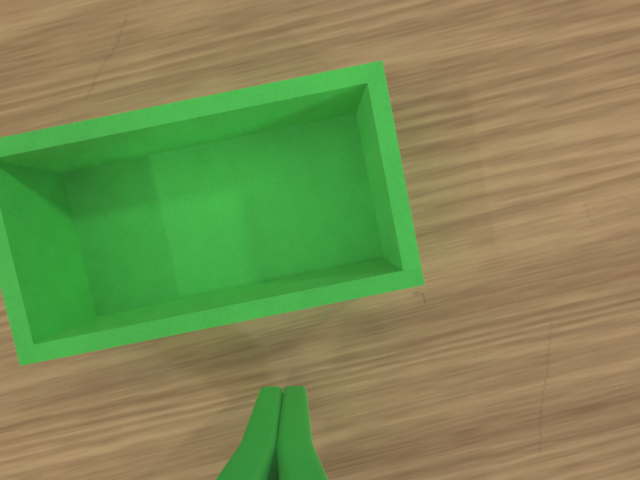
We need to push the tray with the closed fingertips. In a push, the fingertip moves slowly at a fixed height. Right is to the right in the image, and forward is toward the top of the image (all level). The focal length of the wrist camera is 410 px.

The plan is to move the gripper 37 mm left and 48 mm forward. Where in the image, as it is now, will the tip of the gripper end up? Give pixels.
(146, 236)

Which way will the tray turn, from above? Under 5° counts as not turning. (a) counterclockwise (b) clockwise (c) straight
b

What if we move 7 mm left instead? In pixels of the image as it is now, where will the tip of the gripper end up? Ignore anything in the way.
(260, 409)

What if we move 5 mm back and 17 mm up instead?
(278, 461)
